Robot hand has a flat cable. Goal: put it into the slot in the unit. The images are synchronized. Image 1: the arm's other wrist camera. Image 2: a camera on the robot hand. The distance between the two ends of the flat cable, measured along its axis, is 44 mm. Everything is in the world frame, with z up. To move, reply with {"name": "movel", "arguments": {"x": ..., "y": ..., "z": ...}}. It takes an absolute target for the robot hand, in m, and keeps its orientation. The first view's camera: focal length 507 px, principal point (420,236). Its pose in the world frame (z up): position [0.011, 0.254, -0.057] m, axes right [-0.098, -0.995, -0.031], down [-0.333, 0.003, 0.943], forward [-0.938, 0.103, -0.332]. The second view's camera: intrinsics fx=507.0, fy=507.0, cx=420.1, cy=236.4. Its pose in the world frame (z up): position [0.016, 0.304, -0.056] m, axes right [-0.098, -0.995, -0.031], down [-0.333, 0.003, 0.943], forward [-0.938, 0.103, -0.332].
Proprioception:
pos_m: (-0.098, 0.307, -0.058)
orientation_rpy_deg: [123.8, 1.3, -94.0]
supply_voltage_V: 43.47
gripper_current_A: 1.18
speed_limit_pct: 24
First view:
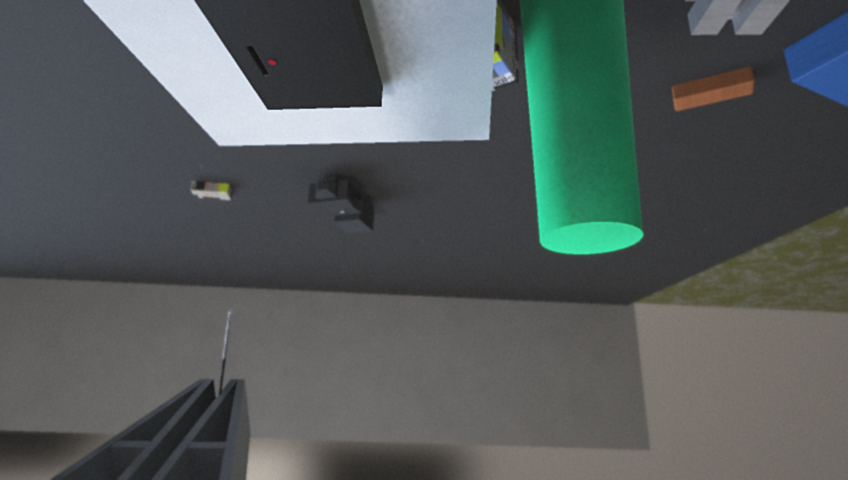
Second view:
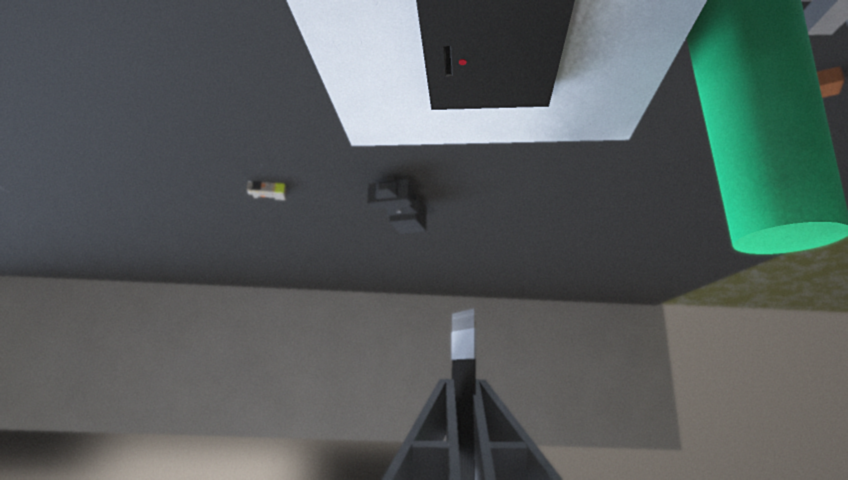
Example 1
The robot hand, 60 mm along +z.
{"name": "movel", "arguments": {"x": -0.098, "y": 0.307, "z": 0.002}}
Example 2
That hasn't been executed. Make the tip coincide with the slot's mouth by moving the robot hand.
{"name": "movel", "arguments": {"x": -0.101, "y": 0.311, "z": -0.125}}
